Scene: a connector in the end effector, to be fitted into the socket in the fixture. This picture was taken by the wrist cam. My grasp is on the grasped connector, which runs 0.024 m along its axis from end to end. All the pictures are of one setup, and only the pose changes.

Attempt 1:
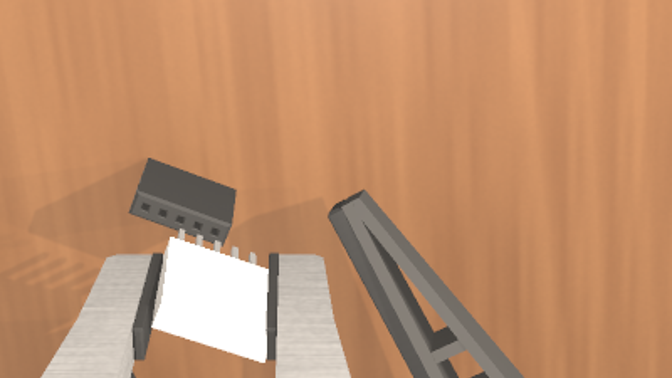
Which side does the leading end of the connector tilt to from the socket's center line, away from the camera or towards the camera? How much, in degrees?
Away, 2 degrees
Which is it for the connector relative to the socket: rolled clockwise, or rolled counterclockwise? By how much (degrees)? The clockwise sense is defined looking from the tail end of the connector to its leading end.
0 degrees
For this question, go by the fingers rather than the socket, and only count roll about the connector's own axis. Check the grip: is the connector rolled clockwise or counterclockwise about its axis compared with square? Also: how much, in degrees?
Clockwise, 22 degrees
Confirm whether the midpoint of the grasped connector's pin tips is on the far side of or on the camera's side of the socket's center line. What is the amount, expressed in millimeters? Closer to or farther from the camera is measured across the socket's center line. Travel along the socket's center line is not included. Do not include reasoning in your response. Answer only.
Far side, 1 mm
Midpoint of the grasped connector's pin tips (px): (217, 243)

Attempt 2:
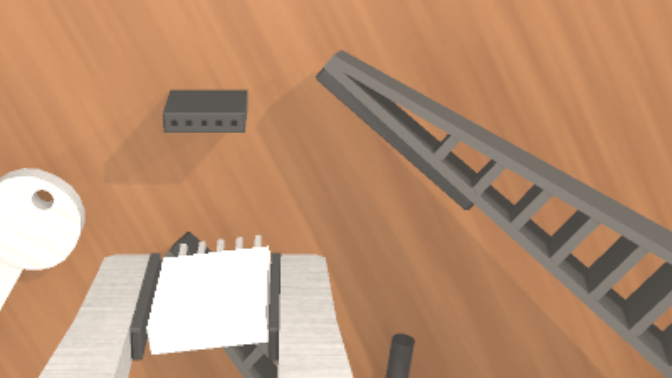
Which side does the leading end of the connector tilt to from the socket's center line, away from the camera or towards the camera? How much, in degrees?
0 degrees
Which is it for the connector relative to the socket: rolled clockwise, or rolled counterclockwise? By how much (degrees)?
Counterclockwise, 7 degrees
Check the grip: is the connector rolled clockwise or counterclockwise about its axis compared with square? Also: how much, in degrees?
Counterclockwise, 7 degrees
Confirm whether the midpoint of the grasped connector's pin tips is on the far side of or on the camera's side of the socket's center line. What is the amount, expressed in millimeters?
Far side, 2 mm
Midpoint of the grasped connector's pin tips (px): (221, 241)

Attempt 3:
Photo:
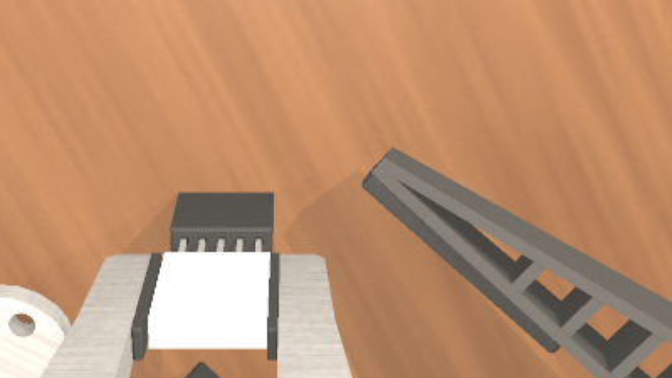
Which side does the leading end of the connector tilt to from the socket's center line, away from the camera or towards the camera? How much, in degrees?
0 degrees
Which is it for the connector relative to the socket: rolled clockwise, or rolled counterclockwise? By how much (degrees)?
0 degrees
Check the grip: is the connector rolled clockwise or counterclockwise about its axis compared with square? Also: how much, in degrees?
0 degrees
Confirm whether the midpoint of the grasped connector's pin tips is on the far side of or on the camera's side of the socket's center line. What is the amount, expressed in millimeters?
0 mm
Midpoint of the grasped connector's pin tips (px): (221, 242)

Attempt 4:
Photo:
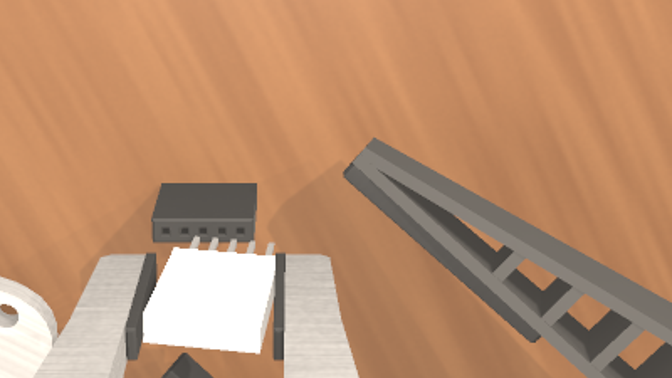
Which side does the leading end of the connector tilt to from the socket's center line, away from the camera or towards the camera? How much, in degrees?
Towards, 1 degree
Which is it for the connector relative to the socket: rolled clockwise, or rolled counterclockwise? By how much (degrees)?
Clockwise, 2 degrees
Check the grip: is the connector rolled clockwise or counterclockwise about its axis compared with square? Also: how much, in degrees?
Clockwise, 2 degrees
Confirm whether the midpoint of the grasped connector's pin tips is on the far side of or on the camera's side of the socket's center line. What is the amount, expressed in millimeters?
Far side, 1 mm
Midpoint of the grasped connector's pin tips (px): (234, 242)

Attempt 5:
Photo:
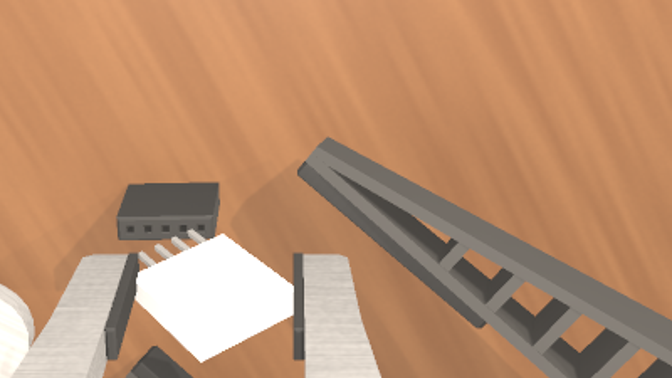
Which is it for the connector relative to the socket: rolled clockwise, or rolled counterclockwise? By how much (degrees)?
Counterclockwise, 8 degrees
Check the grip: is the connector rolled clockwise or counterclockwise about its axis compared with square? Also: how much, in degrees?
Counterclockwise, 9 degrees
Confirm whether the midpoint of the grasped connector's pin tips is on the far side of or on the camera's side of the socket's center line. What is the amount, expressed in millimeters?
Camera's side, 2 mm
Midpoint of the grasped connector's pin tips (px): (157, 247)

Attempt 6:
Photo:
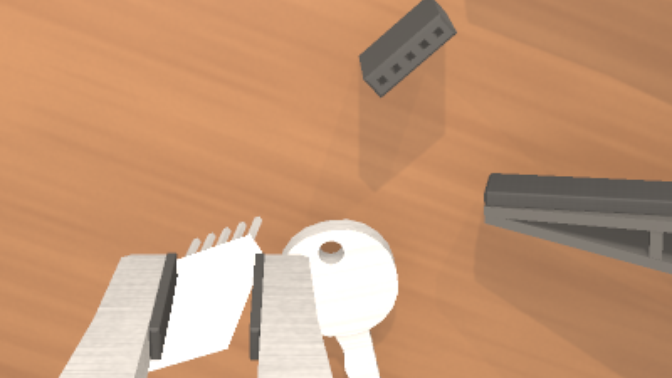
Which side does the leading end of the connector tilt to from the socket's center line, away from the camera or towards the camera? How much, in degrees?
Towards, 12 degrees
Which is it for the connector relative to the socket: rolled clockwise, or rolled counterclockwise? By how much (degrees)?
Clockwise, 14 degrees
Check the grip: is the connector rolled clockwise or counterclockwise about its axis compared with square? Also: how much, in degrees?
Counterclockwise, 31 degrees
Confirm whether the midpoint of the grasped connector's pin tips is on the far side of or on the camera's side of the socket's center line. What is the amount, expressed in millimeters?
Far side, 20 mm
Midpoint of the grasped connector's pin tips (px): (227, 230)

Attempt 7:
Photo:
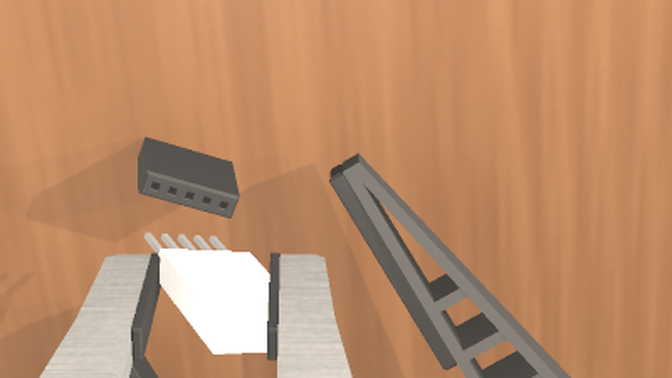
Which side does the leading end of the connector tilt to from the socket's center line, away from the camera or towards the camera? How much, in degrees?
Towards, 8 degrees
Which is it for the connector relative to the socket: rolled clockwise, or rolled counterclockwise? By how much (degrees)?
Counterclockwise, 1 degree
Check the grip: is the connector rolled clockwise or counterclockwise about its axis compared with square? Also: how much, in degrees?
Clockwise, 23 degrees
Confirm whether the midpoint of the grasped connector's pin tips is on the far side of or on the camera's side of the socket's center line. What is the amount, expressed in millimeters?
Far side, 2 mm
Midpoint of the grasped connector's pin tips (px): (180, 236)
